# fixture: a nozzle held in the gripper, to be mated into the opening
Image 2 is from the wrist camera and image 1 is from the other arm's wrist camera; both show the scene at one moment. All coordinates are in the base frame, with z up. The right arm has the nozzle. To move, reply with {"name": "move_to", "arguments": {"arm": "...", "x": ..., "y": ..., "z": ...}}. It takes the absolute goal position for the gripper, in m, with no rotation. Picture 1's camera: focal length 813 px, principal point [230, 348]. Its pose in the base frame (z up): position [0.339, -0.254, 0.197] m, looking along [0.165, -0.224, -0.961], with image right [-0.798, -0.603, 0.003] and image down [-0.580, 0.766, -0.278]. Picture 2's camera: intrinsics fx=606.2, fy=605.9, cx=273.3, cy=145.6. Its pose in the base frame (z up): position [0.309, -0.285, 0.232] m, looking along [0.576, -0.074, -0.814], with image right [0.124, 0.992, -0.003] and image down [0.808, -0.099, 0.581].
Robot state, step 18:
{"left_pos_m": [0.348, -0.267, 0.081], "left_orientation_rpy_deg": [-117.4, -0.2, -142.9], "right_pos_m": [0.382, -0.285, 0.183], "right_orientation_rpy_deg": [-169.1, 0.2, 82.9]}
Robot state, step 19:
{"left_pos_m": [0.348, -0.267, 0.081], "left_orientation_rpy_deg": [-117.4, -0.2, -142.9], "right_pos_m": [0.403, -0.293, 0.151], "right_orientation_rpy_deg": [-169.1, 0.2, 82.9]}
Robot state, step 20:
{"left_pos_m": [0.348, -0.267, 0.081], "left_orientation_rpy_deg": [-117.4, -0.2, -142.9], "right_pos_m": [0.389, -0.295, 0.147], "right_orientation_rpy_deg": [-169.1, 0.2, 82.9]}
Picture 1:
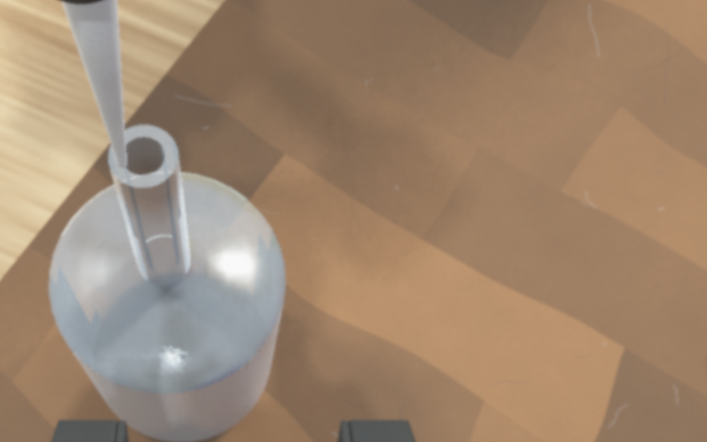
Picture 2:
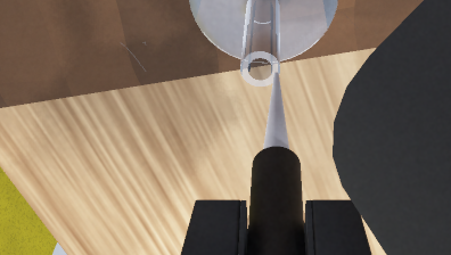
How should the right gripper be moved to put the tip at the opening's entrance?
{"name": "move_to", "arguments": {"arm": "right", "x": 0.389, "y": -0.300, "z": 0.143}}
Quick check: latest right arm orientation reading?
[-169.1, 0.2, 82.9]
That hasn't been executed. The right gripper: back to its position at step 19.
{"name": "move_to", "arguments": {"arm": "right", "x": 0.403, "y": -0.293, "z": 0.151}}
